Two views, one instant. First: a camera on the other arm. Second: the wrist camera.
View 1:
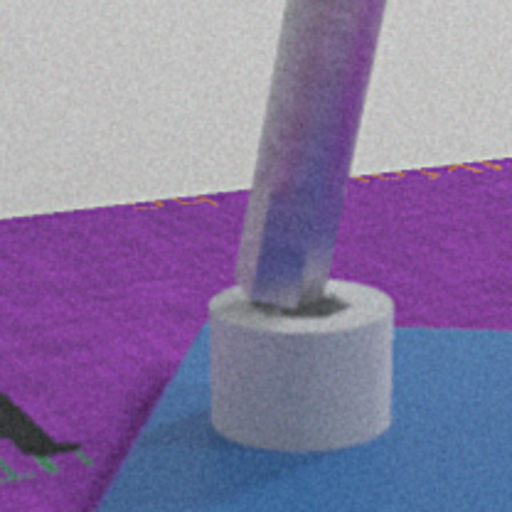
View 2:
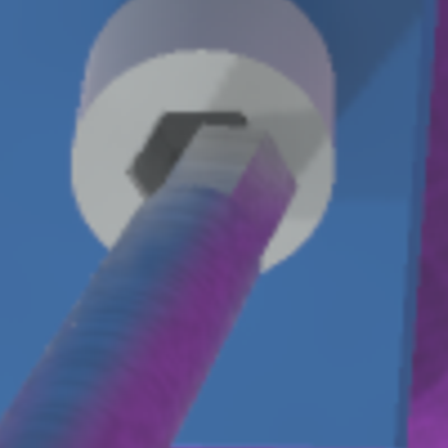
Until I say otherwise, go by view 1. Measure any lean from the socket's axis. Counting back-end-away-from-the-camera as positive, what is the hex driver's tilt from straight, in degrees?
-7 degrees
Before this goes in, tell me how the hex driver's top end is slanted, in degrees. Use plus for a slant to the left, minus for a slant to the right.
-11°
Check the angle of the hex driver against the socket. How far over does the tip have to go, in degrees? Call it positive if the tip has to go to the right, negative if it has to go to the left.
+11°
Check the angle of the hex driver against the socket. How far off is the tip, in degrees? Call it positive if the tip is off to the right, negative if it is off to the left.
-11°
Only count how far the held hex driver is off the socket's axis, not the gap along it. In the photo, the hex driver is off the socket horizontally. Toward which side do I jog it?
The right side
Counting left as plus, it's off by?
2.0 mm
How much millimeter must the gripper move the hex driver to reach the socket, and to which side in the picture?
2.0 mm to the right
